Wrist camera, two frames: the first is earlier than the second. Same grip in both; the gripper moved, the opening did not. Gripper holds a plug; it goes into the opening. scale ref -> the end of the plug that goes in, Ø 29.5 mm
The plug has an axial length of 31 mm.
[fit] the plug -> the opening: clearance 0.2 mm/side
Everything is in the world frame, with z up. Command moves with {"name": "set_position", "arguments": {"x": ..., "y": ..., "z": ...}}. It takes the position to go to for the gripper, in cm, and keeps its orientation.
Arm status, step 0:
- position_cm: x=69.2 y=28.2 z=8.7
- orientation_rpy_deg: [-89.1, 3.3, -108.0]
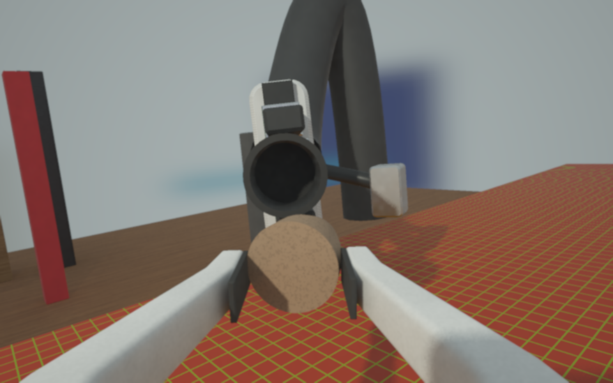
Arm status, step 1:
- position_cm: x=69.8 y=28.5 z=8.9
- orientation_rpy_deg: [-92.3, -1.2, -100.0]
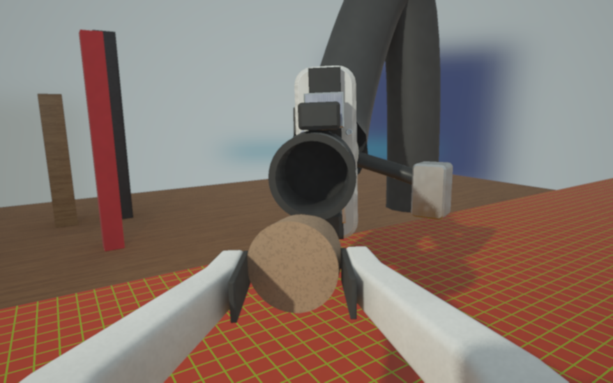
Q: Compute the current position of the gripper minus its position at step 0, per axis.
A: x=0.6 y=0.3 z=0.2
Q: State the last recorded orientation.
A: [-92.3, -1.2, -100.0]
